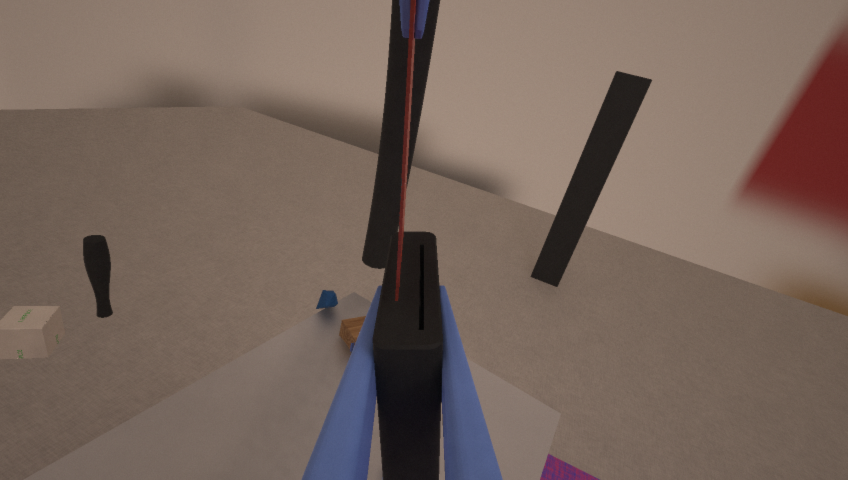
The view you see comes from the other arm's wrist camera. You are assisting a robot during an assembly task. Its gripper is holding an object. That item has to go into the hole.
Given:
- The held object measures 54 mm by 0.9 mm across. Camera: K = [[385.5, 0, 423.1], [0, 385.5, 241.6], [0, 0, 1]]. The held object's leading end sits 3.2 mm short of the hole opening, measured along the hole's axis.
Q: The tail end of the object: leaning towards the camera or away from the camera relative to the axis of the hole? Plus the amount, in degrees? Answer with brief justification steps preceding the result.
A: Tip at (400, 258)
50 mm back along its center line: (408, 117)
If it were straight, that would be at (396, 116)
The difference has a component of 0.4 px towards the camera
At about 0.49 px/mm, that's 0.4 / 0.49 = 0.8 mm
Its tail end leans asin(0.8 / 50) = 1° that way, so its tip points away from the camera
Final answer: Towards, 1°
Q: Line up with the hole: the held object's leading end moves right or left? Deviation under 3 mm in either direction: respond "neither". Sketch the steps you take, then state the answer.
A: Tip at (400, 258), hole at (421, 279)
Gap along the axis ≈ 3.2 mm
Pushed straight in, it lands at (400, 265)
Its miss has a component of 20.9 px left
Scale that way ≈ 2.77 px/mm
Offset = 20.9 / 2.77 = 7.5 mm
Final answer: Right
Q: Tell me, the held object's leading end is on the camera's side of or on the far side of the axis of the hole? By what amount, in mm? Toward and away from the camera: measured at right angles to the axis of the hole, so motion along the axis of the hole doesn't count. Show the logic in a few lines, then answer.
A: Tip at (400, 258), hole at (421, 279)
Gap along the axis ≈ 3.2 mm
Pushed straight in, it lands at (400, 265)
Its miss has a component of 14.0 px away from the camera
Scale that way ≈ 1.42 px/mm
Offset = 14.0 / 1.42 = 9.9 mm
Final answer: Far side, 9.9 mm
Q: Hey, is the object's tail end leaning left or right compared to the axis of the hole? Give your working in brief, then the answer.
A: Tip at (400, 258)
50 mm back along its center line: (408, 117)
If it were straight, that would be at (396, 116)
The difference has a component of 12.2 px right
At about 3.23 px/mm, that's 12.2 / 3.23 = 3.8 mm
Its tail end leans asin(3.8 / 50) = 4° that way, so its tip points left
Final answer: Right
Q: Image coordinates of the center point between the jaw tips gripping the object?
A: (412, 38)
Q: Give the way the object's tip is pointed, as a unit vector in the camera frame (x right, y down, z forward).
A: [-0.08, 0.89, 0.45]
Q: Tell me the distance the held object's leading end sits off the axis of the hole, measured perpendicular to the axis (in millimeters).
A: 12.4 mm
